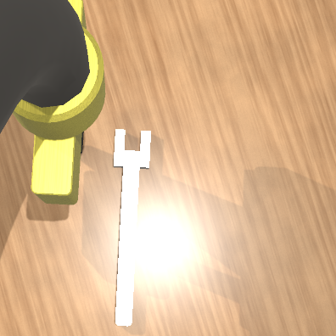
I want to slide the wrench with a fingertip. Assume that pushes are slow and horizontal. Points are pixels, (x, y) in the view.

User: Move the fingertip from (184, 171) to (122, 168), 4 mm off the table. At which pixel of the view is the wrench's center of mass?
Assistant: (128, 217)

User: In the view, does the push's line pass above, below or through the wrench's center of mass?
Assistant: Above it

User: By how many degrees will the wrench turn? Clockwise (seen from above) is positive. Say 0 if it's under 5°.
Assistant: -17
